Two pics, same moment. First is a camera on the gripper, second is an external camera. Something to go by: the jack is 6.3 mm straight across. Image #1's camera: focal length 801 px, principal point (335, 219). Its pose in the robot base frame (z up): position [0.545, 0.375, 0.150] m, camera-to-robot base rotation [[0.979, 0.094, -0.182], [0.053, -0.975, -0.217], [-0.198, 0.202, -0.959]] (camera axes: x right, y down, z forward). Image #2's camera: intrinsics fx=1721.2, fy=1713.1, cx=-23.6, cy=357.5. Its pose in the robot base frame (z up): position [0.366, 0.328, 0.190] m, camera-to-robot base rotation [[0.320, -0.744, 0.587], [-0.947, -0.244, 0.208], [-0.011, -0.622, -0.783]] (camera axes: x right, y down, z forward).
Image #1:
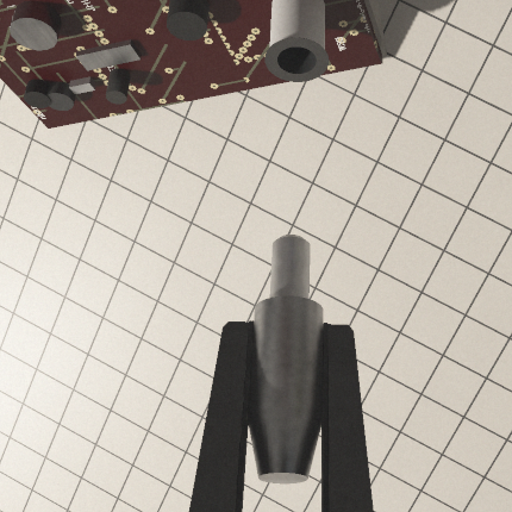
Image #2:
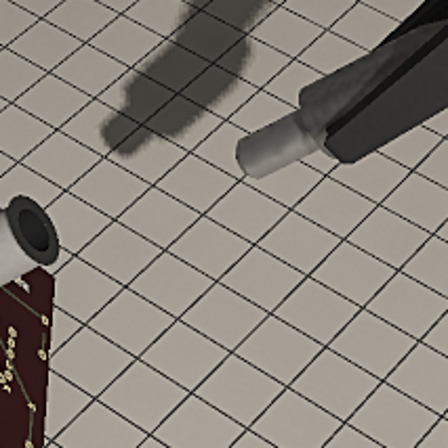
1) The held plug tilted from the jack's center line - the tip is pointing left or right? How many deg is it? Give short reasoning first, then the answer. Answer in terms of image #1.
Tip at (291, 240)
30 mm back along its center line: (284, 448)
If it were straight, that would be at (285, 446)
The difference has a component of 1.3 px left
At about 7.92 px/mm, that's 1.3 / 7.92 = 0.2 mm
Its back end leans asin(0.2 / 30) = 0° that way
Answer: 0 degrees

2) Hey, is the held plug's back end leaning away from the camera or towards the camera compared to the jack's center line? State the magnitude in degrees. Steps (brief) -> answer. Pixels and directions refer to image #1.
If it were straight, the held plug would be seen about 60° from end-on
It's seen about 61° from end-on
Its back end leans 61 - 60 = 1° away from the camera, so its tip points towards the camera
Answer: away, 1 degree

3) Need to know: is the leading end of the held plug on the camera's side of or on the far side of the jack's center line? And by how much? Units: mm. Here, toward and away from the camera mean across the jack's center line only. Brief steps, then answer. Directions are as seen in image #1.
Image #1: tip at (291, 240), jack at (296, 60)
Image #2: tip at (244, 162), jack at (33, 230)
Let g be the gap along the axis, d the offset away from image #1's camera, and s the offset to the right in image #1
s ≈ 0.0 mm
In image #1 it looks 25.8 mm out along the axis: 0.73 g + 0.68 d = 25.8
In image #2 it looks 5.3 mm across the axis (down is positive): 0.95 d - 0.31 s = 5.3
Solving: g = 30.1 mm, d = 5.6 mm
Answer: far side, 5.6 mm
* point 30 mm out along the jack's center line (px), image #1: (292, 221)
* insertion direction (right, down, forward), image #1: [0.00, -0.85, 0.52]
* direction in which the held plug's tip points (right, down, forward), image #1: [0.00, -0.86, 0.50]
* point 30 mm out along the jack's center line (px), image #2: (218, 127)
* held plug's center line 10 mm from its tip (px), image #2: (313, 126)
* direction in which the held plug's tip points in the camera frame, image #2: [-0.74, 0.36, 0.57]
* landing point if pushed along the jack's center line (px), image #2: (59, 261)
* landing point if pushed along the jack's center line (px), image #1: (296, 83)

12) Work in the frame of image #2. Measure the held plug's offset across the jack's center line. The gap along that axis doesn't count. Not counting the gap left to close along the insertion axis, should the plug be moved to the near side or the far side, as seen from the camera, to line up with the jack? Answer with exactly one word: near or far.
near

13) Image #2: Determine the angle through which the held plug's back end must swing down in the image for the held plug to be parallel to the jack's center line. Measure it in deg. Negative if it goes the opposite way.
-1

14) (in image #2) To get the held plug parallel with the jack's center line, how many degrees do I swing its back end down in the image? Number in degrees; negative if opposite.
-1
